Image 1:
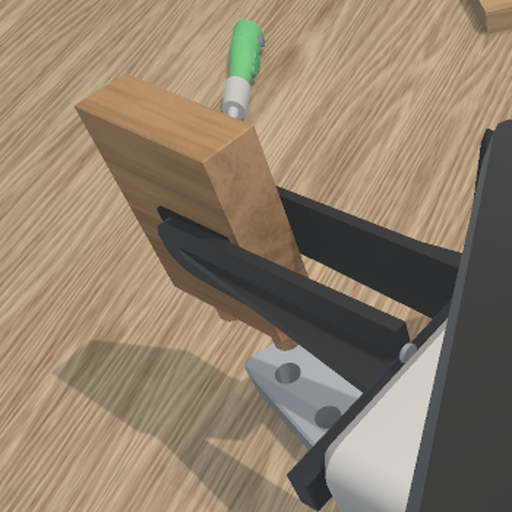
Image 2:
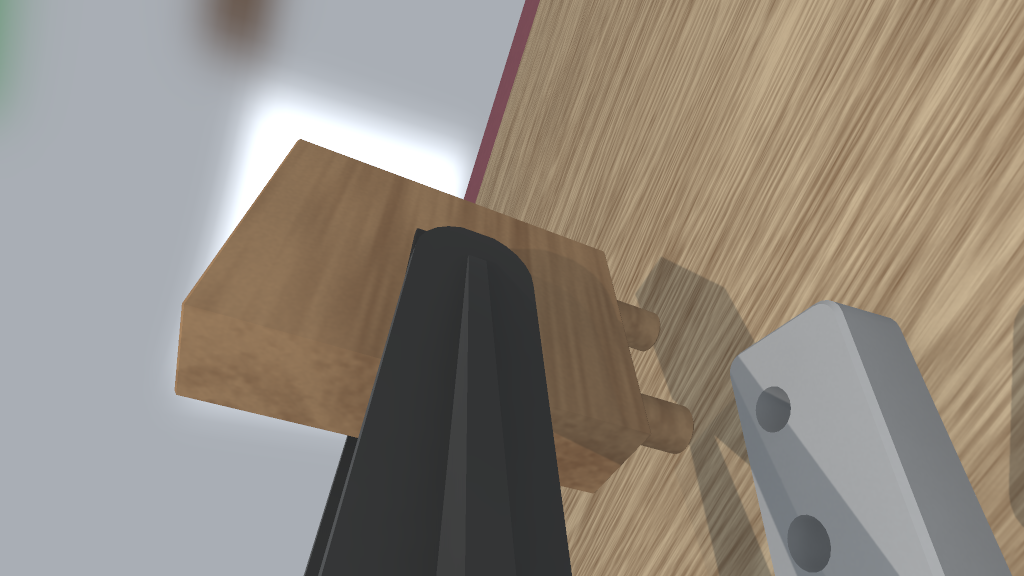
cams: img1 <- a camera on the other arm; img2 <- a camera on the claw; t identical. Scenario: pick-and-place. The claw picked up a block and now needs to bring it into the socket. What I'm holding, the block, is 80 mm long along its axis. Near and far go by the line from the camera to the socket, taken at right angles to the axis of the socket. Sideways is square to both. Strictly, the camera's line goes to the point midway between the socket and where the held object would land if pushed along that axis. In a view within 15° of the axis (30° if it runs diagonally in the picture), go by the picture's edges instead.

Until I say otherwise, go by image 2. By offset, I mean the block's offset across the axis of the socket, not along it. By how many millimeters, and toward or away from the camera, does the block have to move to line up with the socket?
8.1 mm toward the camera.
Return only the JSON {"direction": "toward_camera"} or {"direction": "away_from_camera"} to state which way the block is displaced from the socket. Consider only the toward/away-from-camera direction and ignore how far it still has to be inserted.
{"direction": "away_from_camera"}
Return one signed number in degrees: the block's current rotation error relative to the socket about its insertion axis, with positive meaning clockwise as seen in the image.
-15.5
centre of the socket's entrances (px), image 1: (307, 394)
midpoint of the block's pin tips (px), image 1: (260, 327)
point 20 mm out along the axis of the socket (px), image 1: (292, 362)
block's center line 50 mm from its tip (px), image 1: (205, 208)
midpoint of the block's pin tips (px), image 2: (663, 377)
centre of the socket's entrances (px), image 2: (789, 471)
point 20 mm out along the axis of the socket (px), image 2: (702, 456)
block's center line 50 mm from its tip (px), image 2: (422, 301)
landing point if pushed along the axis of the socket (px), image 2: (765, 399)
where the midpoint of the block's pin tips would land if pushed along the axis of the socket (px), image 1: (281, 370)
